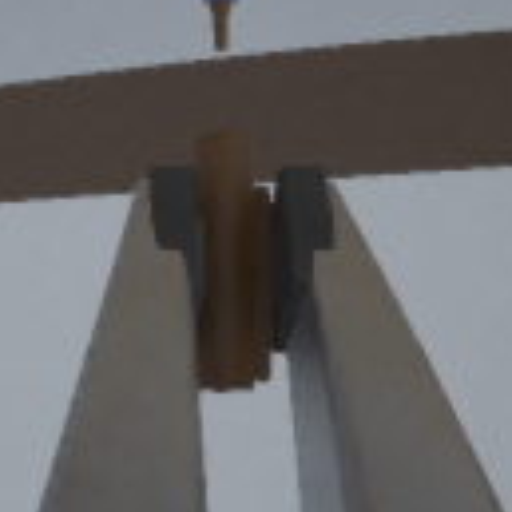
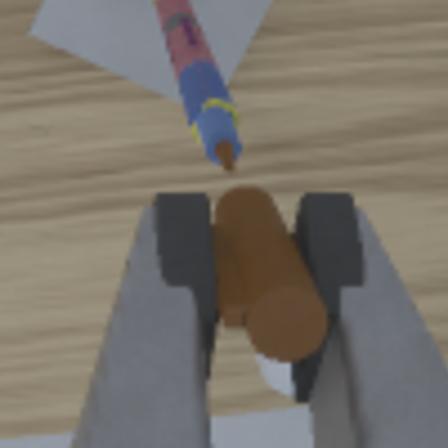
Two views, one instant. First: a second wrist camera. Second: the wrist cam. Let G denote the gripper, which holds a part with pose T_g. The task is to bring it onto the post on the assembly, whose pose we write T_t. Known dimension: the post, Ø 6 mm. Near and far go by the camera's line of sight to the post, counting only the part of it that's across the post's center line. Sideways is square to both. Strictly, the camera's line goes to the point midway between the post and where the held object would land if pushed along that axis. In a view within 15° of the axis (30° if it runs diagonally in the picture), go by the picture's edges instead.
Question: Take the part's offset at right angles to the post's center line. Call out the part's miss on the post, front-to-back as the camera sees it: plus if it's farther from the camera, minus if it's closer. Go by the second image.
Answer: +1.8 mm

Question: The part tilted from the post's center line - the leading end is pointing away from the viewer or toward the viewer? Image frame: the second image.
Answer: Away

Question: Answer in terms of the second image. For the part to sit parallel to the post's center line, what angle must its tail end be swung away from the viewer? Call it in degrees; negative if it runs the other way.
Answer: 4
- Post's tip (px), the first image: (221, 50)
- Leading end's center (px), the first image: (221, 136)
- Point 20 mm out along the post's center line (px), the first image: (224, 181)
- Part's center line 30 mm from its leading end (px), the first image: (223, 347)
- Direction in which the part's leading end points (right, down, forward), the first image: [0.00, -1.00, 0.09]
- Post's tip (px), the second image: (230, 167)
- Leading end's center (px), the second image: (245, 215)
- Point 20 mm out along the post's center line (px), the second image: (248, 221)
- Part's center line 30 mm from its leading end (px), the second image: (279, 302)
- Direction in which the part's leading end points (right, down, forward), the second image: [0.00, -0.36, 0.93]
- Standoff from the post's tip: 13.8 mm
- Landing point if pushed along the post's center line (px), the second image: (232, 178)
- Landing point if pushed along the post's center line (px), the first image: (219, 46)

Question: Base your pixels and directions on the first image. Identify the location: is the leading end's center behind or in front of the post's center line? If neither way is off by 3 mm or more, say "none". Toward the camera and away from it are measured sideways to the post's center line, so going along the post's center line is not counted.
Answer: none

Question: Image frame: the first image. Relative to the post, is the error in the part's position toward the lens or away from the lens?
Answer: Toward the lens
